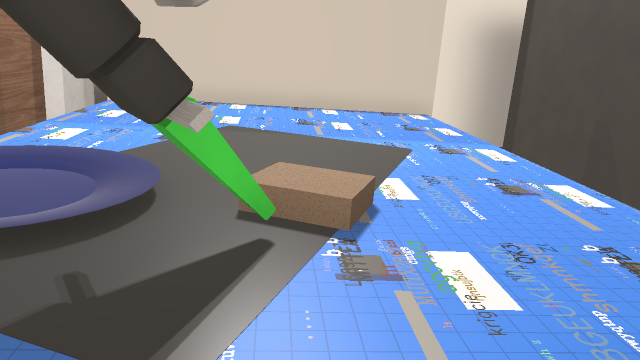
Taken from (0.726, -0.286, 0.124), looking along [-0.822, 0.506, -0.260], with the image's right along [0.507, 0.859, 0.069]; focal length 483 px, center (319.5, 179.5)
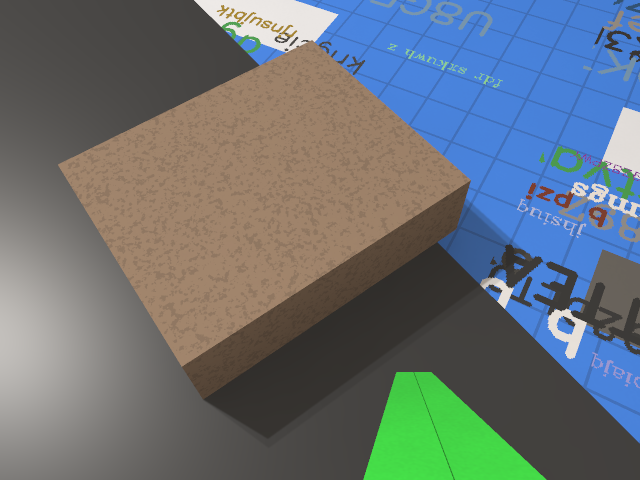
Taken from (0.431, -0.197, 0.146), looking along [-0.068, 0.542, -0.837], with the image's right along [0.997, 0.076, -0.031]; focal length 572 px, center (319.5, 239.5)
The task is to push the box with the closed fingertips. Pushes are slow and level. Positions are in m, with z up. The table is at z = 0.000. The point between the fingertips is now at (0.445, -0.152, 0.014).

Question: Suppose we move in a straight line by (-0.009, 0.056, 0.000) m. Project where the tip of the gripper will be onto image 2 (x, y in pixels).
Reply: (377, 197)

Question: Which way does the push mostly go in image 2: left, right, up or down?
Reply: up

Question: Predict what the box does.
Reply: It slides, and turns counterclockwise by about 20° (seen from above).
